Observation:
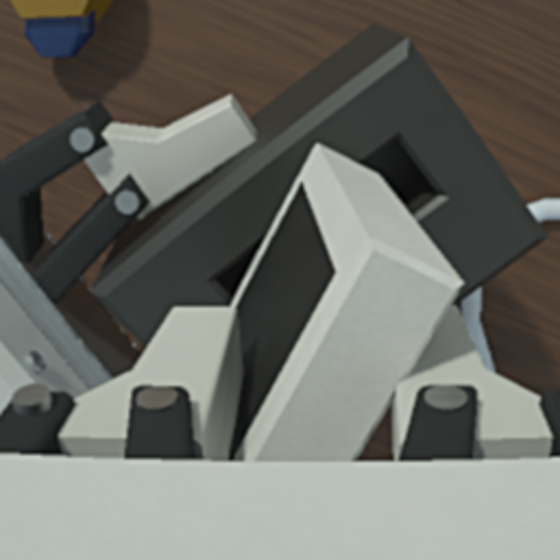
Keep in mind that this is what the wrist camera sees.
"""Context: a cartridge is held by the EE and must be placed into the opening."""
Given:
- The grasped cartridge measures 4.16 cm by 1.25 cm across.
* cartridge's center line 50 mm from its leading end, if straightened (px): (310, 390)
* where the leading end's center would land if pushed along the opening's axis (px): (292, 254)
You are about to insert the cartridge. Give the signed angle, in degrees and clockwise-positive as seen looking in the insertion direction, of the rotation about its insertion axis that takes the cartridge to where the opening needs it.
+24°
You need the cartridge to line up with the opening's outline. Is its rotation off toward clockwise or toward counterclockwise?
It's off toward counterclockwise.
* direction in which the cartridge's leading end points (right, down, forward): [-0.15, -0.36, 0.92]
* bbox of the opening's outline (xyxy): [214, 139, 441, 332]
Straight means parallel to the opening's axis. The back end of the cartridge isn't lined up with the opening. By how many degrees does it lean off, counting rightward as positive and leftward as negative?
+2°
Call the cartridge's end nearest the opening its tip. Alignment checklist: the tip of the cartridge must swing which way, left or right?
right
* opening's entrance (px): (326, 238)
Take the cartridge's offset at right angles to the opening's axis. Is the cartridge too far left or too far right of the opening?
left
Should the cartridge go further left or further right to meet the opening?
right
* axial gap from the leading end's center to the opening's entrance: 2.0 mm
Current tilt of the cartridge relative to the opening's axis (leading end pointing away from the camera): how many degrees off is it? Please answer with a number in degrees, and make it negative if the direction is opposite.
1
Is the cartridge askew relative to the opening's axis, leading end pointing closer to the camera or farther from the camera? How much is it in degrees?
farther, 1°
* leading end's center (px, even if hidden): (292, 257)
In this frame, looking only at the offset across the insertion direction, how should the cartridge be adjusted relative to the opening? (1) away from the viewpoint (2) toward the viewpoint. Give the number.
2
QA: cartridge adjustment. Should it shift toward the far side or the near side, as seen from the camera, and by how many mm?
Near side, 1.7 mm
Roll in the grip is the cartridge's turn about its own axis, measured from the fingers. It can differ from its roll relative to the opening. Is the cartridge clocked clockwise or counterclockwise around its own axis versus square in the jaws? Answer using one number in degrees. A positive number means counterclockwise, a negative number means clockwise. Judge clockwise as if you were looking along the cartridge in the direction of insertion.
-30
